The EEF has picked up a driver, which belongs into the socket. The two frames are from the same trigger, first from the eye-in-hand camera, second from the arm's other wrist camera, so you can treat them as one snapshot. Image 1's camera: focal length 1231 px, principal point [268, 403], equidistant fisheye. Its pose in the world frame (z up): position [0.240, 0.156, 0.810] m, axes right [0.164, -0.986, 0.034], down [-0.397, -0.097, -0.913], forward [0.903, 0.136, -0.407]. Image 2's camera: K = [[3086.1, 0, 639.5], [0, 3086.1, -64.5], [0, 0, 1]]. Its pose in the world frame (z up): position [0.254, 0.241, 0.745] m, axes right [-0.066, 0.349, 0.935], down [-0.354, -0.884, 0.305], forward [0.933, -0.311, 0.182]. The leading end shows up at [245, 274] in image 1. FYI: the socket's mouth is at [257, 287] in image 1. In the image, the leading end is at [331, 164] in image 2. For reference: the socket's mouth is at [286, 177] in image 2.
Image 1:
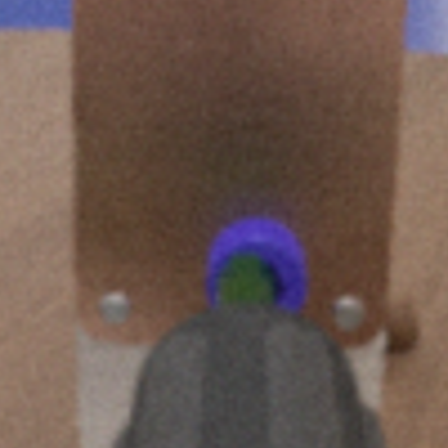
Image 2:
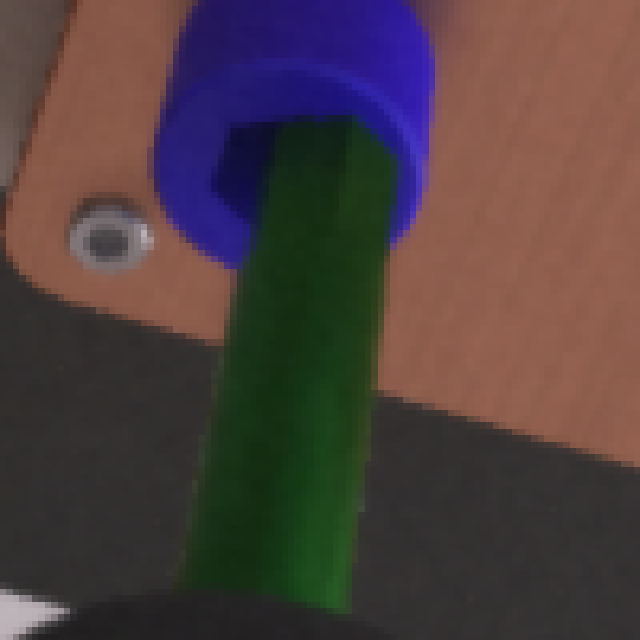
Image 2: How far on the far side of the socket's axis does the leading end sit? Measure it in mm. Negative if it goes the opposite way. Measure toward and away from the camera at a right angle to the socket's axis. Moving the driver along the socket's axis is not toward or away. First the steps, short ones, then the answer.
Image 2: leading end at [331, 164], socket at [286, 177]
Image 1: leading end at [245, 274], socket at [257, 287]
Let g be the gap along the axis, d the offset away from image 2's camera, and s the offset to the right in image 2
s ≈ 2.0 mm
In image 2 it looks -0.9 mm out along the axis: 0.59 g + 0.81 d - 0.01 s = -0.9
In image 1 it looks -1.5 mm across the axis (right is positive): 0.99 d - 0.11 s = -1.5
Solving: g = 0.3 mm, d = -1.3 mm
Answer: -1.3

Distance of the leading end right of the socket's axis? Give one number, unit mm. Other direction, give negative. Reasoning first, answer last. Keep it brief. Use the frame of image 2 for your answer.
Leading end at [331, 164], socket at [286, 177]
Gap along the axis ≈ 0.2 mm
Pushed straight in, it lands at [331, 162]
Its miss has a component of 41.7 px right
Scale that way ≈ 21.23 px/mm
Offset = 41.7 / 21.23 = 2.0 mm
Answer: 2.0

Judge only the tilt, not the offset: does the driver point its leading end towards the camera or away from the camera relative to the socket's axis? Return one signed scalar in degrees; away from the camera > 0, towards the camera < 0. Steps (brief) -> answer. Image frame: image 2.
Leading end at [331, 164]
30 mm back along its center line: [259, 607]
If it were straight, that would be at [264, 609]
The difference has a component of 1.5 px towards the camera
At about 19.16 px/mm, that's 1.5 / 19.16 = 0.1 mm
Its tail end leans asin(0.1 / 30) = 0° that way
Answer: 0
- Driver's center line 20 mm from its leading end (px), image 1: [245, 331]
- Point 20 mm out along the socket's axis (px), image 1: [259, 343]
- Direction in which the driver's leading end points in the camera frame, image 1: [-0.02, -0.41, 0.91]
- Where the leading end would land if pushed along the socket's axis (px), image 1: [245, 274]
